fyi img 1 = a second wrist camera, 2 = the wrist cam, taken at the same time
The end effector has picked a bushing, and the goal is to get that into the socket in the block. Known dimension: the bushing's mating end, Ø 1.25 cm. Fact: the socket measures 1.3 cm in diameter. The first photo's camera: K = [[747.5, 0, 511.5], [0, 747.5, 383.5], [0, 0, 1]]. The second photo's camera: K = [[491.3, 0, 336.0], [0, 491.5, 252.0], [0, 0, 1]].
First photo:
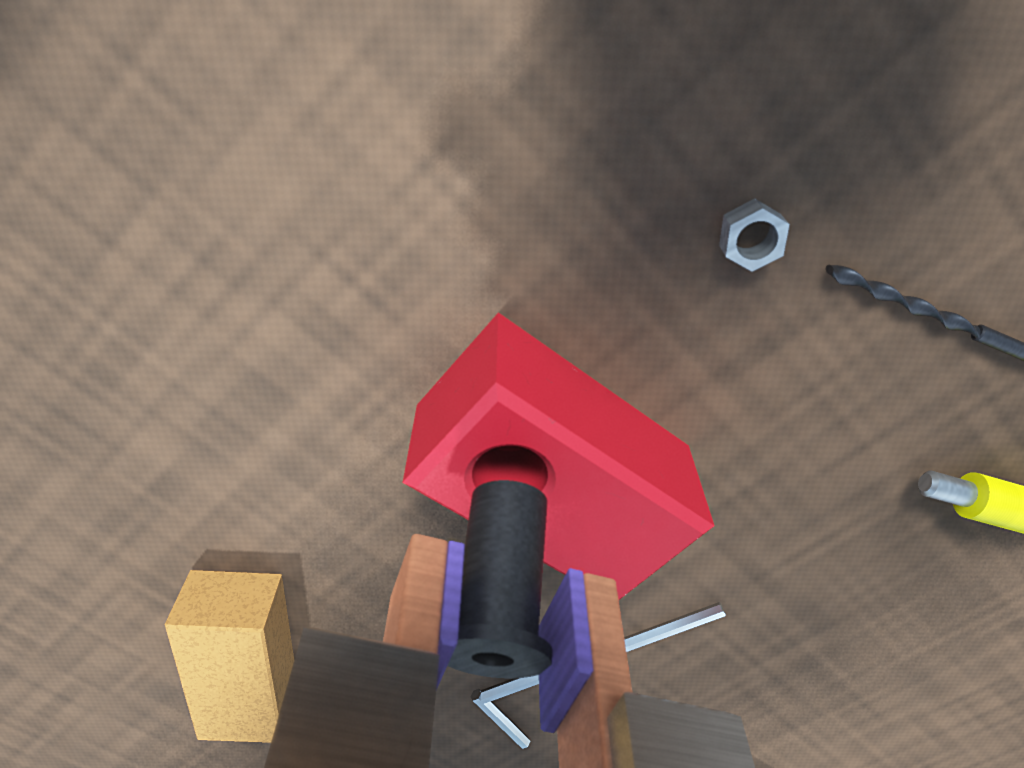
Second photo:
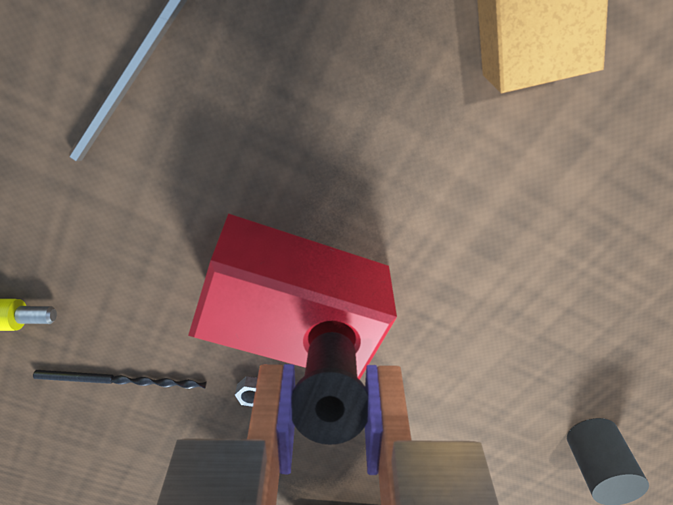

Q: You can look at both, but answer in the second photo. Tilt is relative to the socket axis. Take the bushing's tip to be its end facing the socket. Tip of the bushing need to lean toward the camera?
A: Yes
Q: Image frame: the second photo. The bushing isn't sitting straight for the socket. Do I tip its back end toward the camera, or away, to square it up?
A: Away
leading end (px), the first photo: (509, 499)
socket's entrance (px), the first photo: (509, 480)
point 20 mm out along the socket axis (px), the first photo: (509, 569)
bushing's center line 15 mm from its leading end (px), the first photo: (500, 586)
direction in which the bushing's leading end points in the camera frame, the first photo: [0.09, -0.79, 0.61]
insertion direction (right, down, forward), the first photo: [0.00, -0.55, 0.84]
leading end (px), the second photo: (331, 354)
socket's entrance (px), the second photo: (331, 342)
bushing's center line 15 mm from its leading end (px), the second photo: (330, 383)
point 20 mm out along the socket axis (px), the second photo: (331, 402)
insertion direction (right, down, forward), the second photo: [0.00, -0.55, 0.84]
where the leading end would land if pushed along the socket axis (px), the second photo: (331, 341)
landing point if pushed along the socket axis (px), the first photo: (509, 480)
